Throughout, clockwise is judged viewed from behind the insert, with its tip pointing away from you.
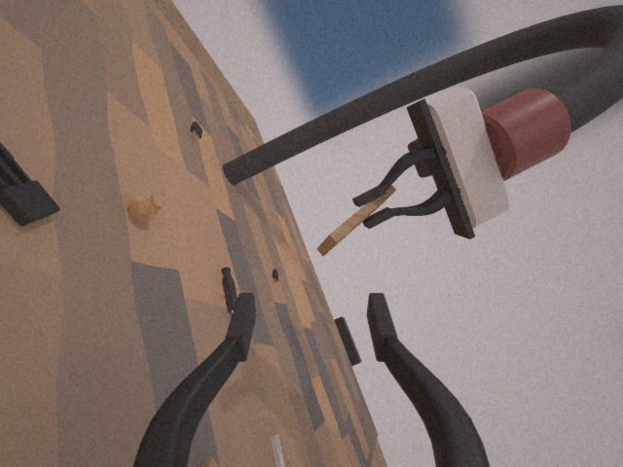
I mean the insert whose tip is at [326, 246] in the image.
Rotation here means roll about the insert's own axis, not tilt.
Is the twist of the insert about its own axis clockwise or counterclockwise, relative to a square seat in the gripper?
Clockwise

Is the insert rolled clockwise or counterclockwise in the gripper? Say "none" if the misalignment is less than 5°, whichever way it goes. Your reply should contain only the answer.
Clockwise
